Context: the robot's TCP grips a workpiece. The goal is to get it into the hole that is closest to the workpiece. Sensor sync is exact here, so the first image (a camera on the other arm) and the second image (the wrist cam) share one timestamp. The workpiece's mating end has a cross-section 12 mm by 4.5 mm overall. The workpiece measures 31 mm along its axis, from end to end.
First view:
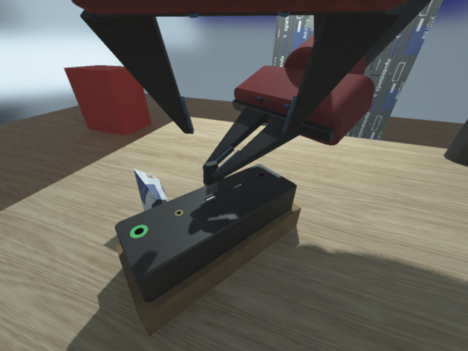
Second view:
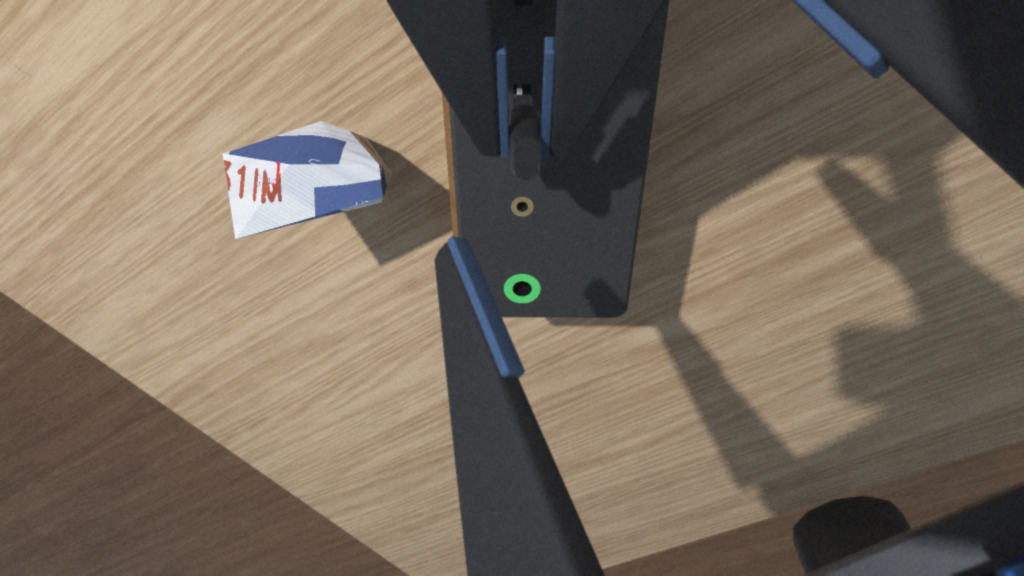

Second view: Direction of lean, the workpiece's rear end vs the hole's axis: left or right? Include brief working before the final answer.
Tip at [522, 115]
30 mm back along its center line: [526, 157]
If it were straight, that would be at [521, 163]
The difference has a component of 4.5 px right
At about 4.18 px/mm, that's 4.5 / 4.18 = 1.1 mm
Its rear end leans asin(1.1 / 30) = 2° that way, so its tip points left
=> right
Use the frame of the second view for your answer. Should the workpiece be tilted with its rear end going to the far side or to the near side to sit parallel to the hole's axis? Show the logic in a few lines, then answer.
If it were straight, the workpiece would be seen about 22° from end-on
It's seen about 19° from end-on
Its rear end leans 22 - 19 = 3° to the near side, so its tip points to the far side
=> far side
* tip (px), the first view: [210, 192]
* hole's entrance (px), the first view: [211, 197]
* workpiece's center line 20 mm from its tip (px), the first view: [211, 174]
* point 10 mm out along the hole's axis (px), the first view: [210, 189]
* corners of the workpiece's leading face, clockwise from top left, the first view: [203, 193], [214, 189], [217, 191], [206, 195]
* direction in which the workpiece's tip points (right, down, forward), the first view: [-0.08, 0.83, 0.55]
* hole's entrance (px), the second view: [522, 106]
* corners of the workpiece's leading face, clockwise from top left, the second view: [514, 94], [530, 93], [530, 136], [514, 136]
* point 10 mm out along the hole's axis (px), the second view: [522, 119]
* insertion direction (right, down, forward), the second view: [0.02, -0.60, 0.80]
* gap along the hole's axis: 6.7 mm
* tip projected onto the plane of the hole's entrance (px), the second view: [522, 106]
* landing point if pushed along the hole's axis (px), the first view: [211, 197]
